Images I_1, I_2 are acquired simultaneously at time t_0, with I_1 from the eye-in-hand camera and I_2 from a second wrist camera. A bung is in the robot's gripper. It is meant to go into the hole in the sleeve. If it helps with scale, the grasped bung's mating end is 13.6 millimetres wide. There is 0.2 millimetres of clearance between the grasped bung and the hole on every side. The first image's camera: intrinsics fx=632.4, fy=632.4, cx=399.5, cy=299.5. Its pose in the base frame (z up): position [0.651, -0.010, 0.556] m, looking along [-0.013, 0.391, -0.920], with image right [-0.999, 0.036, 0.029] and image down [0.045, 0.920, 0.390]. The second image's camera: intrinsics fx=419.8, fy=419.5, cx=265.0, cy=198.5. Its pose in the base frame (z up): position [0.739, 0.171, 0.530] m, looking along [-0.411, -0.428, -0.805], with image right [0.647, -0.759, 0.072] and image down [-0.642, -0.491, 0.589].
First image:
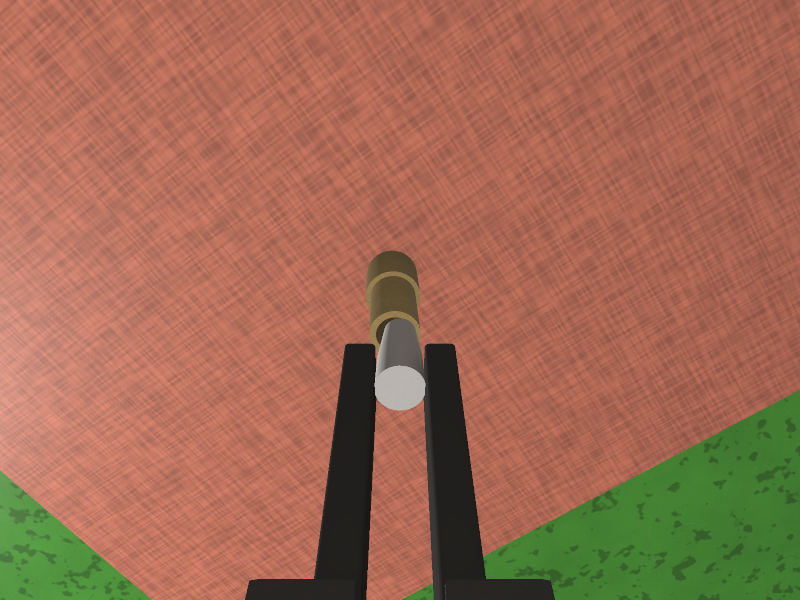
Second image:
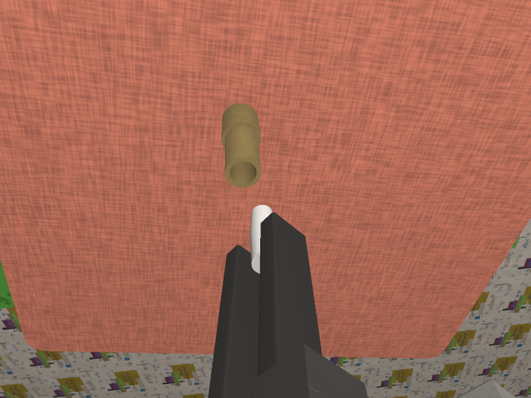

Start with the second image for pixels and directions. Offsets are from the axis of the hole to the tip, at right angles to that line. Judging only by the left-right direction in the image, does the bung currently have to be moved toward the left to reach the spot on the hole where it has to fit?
Yes
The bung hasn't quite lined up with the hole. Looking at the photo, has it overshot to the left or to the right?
It has overshot to the right.
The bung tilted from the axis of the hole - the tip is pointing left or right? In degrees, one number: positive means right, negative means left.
-1
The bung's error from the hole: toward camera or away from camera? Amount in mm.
Away from camera, 9.4 mm.
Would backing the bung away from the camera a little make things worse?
Yes
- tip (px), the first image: (400, 332)
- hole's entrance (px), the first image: (394, 334)
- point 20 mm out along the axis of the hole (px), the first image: (396, 360)
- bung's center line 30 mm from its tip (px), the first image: (400, 379)
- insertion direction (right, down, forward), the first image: [-0.03, -0.39, 0.92]
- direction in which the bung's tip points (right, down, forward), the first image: [0.00, -0.40, 0.92]
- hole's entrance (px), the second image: (243, 172)
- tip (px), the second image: (261, 213)
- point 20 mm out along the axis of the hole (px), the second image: (244, 195)
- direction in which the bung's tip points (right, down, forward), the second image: [-0.09, -0.57, 0.82]
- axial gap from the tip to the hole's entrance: 23.3 mm
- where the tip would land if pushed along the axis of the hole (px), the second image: (258, 186)
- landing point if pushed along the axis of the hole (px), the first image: (398, 304)
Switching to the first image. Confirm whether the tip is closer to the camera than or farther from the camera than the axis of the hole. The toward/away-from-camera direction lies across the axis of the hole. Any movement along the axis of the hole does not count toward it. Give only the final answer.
closer
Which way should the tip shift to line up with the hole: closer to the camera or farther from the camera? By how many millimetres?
farther, 12.0 mm
